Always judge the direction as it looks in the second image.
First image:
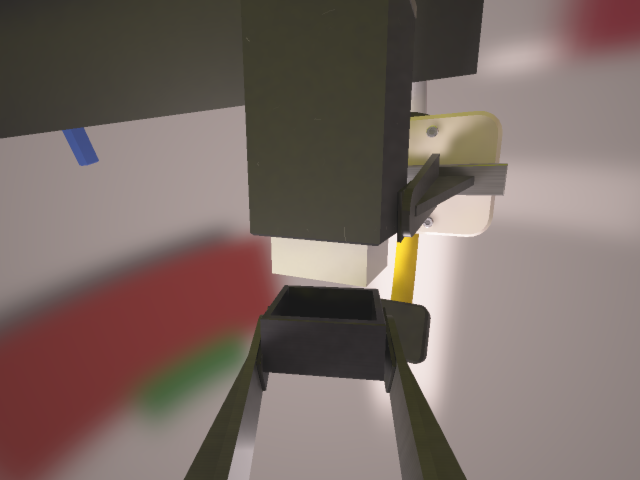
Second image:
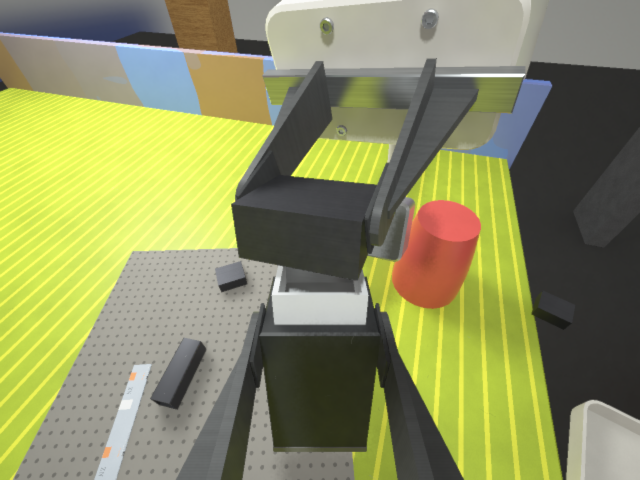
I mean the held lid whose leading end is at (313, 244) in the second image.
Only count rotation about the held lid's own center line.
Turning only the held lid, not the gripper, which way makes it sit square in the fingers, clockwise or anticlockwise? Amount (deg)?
6 deg clockwise
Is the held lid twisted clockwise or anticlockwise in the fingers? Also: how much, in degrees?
6 deg anticlockwise
